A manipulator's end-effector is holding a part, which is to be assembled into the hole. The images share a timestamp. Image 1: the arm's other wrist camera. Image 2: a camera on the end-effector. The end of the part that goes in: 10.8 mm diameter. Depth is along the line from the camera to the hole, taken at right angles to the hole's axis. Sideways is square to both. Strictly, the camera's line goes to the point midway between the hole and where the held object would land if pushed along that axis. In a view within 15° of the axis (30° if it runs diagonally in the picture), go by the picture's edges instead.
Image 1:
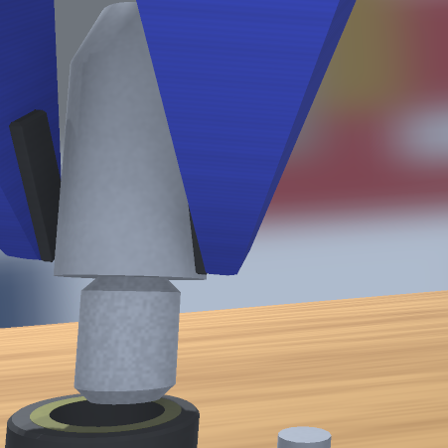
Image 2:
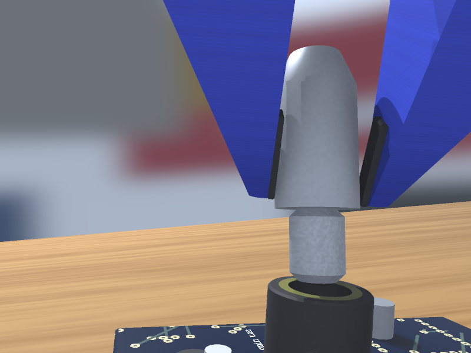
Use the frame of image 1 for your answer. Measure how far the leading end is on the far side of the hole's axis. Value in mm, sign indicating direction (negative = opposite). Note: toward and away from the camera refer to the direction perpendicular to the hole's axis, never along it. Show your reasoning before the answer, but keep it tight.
Image 1: leading end at (125, 399), hole at (109, 411)
Image 2: leading end at (317, 280), hole at (319, 287)
Let g be the gap along the axis, d the offset away from image 1's camera, and s the offset to the right in image 1
s ≈ 1.6 mm
In image 1 it looks 1.3 mm out along the axis: 0.97 g + 0.26 d = 1.3
In image 2 it looks -0.5 mm across the axis (right is positive): -0.59 d + 0.81 s = -0.5
Solving: g = 0.5 mm, d = 3.0 mm
So: +3.0

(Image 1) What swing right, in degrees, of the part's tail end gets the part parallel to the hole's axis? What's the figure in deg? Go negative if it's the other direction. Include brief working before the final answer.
Leading end at (125, 399)
30 mm back along its center line: (141, 145)
If it were straight, that would be at (145, 141)
The difference has a component of 3.4 px left
At about 9.07 px/mm, that's 3.4 / 9.07 = 0.4 mm
Its tail end leans asin(0.4 / 30) = 1° that way, so its leading end points right
So: +1

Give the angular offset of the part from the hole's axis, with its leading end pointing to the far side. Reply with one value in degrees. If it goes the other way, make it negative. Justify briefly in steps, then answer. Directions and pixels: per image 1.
If it were straight, the part would be seen about 76° from end-on
It's seen about 82° from end-on
Its tail end leans 82 - 76 = 6° to the far side, so its leading end points to the near side
So: -6

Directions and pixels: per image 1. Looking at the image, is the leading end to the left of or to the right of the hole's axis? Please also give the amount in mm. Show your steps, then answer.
Leading end at (125, 399), hole at (109, 411)
Gap along the axis ≈ 0.5 mm
Pushed straight in, it lands at (124, 404)
Its miss has a component of 15.4 px right
Scale that way ≈ 9.66 px/mm
Offset = 15.4 / 9.66 = 1.6 mm
So: right, 1.6 mm

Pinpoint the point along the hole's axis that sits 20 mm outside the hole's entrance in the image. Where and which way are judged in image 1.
(123, 230)

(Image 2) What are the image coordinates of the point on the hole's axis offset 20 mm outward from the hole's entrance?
(325, 180)

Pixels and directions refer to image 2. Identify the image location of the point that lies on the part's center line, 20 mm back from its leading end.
(316, 178)

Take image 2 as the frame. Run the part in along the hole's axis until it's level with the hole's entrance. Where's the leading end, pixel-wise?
(317, 283)
